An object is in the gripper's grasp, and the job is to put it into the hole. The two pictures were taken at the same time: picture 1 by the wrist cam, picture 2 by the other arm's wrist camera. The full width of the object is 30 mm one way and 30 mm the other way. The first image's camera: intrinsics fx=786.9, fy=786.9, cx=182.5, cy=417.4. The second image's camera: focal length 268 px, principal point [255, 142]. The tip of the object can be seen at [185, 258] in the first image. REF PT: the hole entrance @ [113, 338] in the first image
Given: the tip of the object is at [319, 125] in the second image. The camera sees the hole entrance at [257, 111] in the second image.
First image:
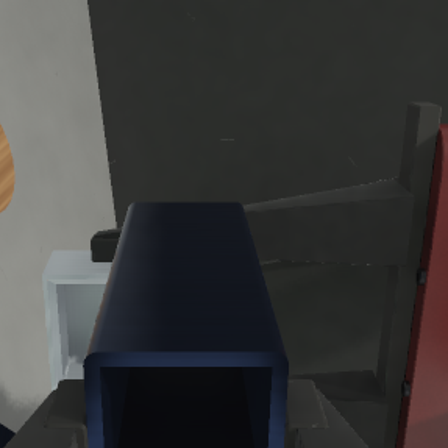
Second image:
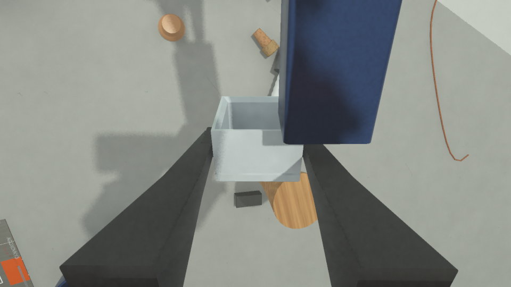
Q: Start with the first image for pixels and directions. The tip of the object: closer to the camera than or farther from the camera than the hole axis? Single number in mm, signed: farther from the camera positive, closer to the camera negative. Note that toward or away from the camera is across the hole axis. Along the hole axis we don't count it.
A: -24.4

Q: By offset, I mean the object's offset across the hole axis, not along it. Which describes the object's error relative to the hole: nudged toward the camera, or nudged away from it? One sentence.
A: It's nudged toward the camera.

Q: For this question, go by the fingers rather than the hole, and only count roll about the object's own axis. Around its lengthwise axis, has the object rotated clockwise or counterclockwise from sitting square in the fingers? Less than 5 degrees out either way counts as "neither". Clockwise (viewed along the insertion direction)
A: neither
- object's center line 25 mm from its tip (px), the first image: [185, 288]
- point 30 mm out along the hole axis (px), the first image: [108, 381]
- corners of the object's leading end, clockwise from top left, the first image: [127, 202], [244, 201], [240, 312], [131, 312]
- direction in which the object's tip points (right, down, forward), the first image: [0.00, -0.46, 0.89]
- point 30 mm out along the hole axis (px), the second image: [258, 42]
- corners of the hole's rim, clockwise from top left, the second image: [227, 98], [288, 98], [295, 127], [220, 126]
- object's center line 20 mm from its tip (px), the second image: [325, 73]
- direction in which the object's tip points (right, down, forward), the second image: [0.02, 0.87, 0.48]
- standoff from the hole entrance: 3.5 mm
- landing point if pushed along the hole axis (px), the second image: [318, 133]
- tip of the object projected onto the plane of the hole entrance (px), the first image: [185, 255]
